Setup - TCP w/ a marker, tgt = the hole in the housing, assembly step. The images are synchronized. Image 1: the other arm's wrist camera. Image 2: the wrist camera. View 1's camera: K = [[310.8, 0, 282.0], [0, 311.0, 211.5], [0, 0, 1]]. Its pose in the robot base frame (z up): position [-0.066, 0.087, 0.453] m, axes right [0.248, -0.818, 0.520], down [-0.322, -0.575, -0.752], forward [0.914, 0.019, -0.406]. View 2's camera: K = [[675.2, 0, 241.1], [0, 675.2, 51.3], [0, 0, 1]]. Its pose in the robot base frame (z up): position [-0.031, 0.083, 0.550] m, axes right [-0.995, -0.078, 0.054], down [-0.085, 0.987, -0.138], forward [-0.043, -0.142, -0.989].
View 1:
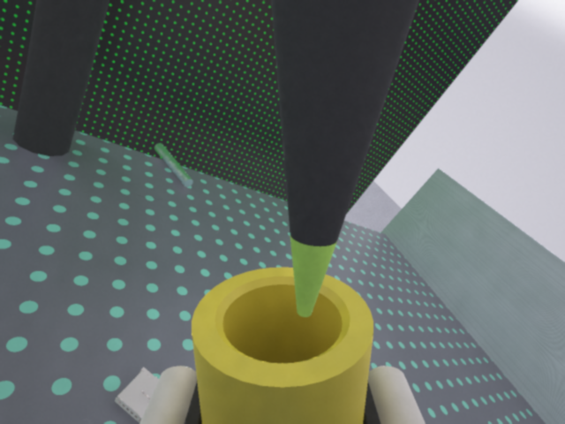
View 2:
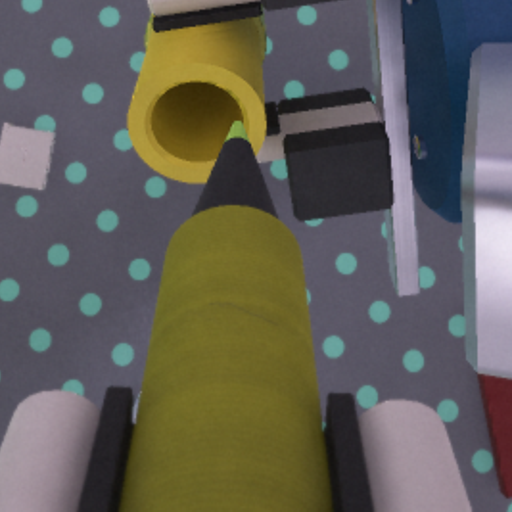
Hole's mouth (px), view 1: (282, 311)
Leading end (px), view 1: (304, 312)
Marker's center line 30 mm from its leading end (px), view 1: (340, 14)
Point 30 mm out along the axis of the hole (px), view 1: (282, 92)
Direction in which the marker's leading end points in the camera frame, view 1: [-0.08, 0.94, 0.33]
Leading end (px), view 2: (237, 124)
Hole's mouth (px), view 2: (196, 125)
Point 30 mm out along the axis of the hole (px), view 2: (185, 231)
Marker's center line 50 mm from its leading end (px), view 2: (231, 332)
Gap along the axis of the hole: 6 mm
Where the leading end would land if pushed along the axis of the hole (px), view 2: (237, 108)
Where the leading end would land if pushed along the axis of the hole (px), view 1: (303, 353)
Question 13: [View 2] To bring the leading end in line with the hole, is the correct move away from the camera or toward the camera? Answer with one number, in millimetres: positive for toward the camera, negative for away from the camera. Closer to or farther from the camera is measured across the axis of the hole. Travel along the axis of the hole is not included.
-4
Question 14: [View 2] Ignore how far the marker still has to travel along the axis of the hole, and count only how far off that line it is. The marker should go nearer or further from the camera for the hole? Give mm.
Further, 4 mm.
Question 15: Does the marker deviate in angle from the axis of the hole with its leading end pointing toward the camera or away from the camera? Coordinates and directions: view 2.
Away
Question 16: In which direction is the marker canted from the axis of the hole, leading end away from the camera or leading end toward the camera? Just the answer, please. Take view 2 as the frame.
Away
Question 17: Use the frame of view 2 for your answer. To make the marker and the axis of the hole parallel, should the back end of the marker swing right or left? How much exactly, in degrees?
Right, 1.0°
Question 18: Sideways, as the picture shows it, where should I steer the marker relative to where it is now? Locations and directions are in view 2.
Further left
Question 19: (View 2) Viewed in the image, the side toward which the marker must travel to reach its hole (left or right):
Left
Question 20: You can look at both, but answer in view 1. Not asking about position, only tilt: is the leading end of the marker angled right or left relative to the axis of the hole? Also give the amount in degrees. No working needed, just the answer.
Left, 4.5°
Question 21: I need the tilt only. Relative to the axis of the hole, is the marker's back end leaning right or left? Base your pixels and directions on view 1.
Right
